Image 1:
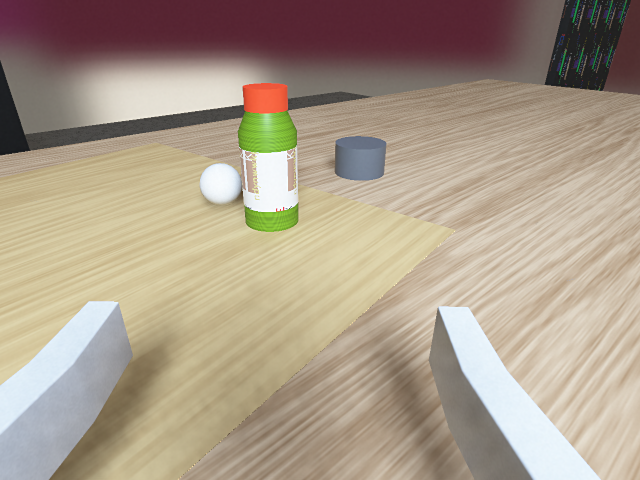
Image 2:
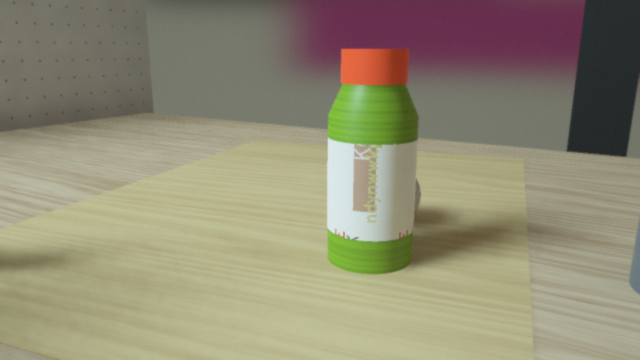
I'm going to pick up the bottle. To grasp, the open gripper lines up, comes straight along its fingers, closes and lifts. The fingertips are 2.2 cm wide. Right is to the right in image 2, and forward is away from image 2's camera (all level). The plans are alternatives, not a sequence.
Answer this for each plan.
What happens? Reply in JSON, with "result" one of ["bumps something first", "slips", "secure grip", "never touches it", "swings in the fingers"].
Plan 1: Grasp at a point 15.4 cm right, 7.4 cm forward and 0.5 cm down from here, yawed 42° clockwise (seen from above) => {"result": "bumps something first"}
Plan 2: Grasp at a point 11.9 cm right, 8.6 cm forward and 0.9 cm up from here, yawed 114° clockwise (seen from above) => {"result": "bumps something first"}
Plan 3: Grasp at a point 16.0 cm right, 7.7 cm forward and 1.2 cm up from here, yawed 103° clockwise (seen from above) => {"result": "secure grip"}
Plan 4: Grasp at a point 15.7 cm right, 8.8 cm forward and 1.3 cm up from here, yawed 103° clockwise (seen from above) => {"result": "slips"}
